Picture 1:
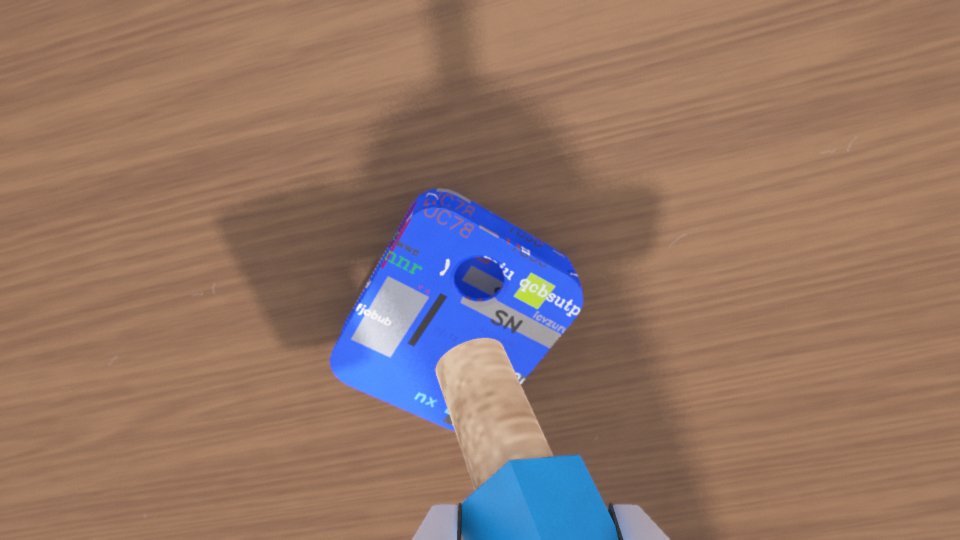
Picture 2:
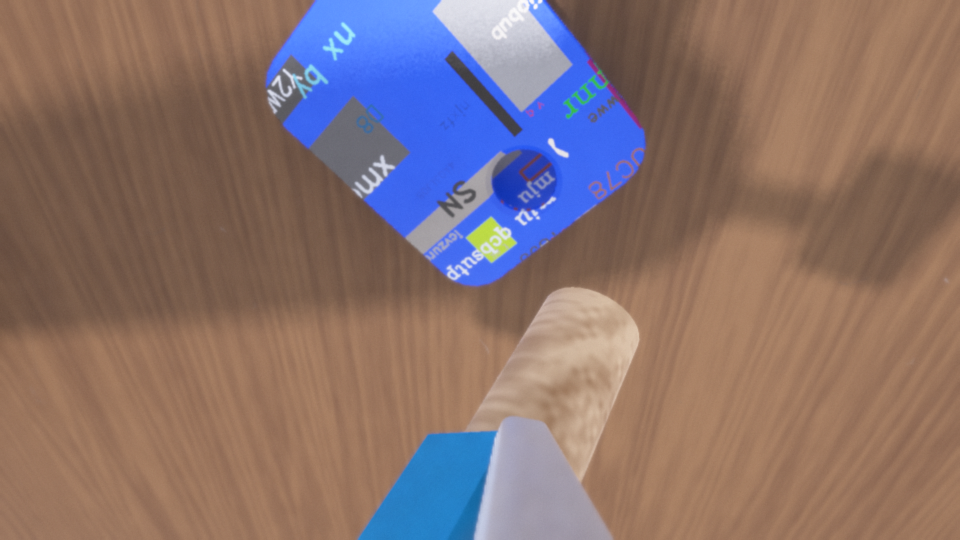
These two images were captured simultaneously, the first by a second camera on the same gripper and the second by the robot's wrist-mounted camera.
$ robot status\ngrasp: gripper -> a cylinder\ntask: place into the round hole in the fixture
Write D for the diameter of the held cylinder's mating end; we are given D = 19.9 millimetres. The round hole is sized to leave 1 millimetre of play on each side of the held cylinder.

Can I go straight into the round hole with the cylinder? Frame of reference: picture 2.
Not yet. Swing the cylinder's rear end 24.3 degrees to the right and 13.3 degrees toward the viewer, pivoting on its tip. Shift the cylinder 15.9 mm to the left and 3.0 mm toward the viewer. Then guide it straight in.
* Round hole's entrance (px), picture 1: [479, 281]
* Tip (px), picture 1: [470, 360]
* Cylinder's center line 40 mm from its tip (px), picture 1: [527, 506]
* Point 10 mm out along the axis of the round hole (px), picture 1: [479, 293]
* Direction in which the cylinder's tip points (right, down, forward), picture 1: [-0.33, -0.69, 0.64]
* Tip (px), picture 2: [589, 324]
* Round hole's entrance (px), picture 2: [523, 183]
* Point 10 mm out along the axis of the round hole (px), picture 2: [522, 194]
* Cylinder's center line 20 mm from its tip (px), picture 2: [548, 404]
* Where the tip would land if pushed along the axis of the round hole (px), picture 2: [572, 190]
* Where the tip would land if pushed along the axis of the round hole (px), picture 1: [473, 247]

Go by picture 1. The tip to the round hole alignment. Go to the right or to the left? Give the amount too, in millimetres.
Right, 2.6 mm

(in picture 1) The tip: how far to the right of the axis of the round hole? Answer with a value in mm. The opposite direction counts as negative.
-2.6
